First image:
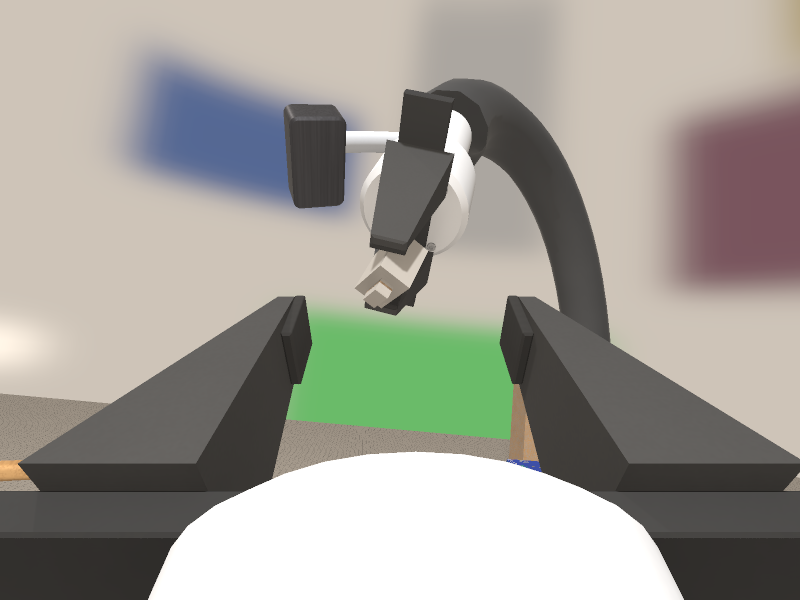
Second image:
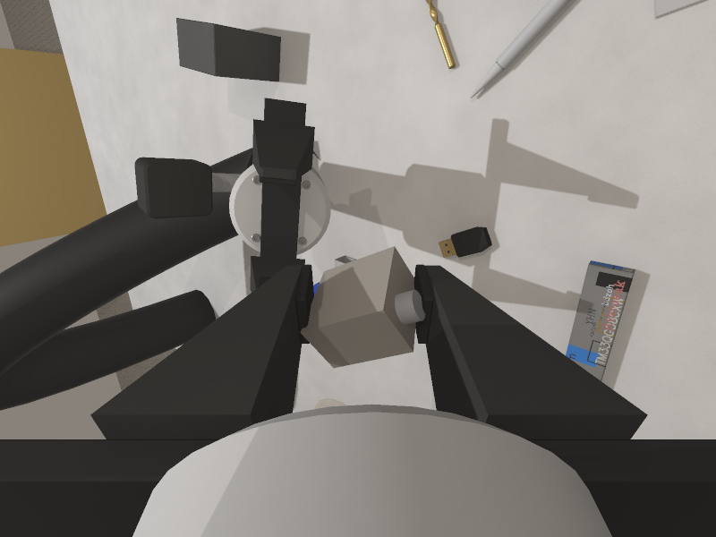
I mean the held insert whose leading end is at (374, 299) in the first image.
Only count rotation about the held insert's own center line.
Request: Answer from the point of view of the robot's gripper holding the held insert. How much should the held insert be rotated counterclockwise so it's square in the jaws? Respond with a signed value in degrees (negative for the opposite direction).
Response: -31
